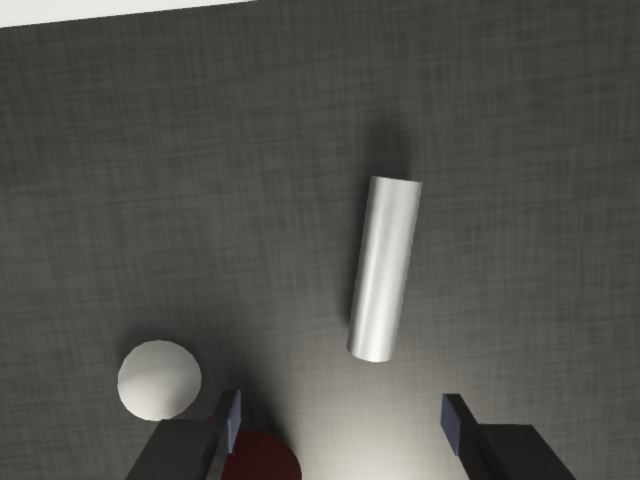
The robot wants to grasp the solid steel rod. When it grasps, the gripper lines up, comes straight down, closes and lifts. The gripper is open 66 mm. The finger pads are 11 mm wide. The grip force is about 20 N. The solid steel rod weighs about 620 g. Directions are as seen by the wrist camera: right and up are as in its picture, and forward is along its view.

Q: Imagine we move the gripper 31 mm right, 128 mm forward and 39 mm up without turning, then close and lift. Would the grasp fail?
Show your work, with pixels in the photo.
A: Open fingertips: (328, 263) and (432, 265)
Their height above the table: 7 mm
Way in: clear.
The fingers overlap it by 23 mm from their tips.
Width at the pads: 31 mm
Once gripped, the pads press on it about 5° from head-on.
Weight: about 620 g
Center of mass: (382, 268), 0 mm horizontally from the middle of where it's gripped
The pads can hold that.
Answer: No.

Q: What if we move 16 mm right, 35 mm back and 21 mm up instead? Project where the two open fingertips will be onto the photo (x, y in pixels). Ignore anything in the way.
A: (280, 375) and (548, 380)

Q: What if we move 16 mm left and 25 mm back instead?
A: (161, 442) and (407, 446)

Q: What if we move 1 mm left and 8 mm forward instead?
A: (240, 396) and (430, 399)

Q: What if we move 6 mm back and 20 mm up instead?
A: (236, 349) and (447, 352)

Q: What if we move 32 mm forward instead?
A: (255, 374) and (418, 376)

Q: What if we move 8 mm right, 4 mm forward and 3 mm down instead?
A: (267, 408) and (462, 411)

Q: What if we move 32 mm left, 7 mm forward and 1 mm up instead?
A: (151, 396) and (343, 399)
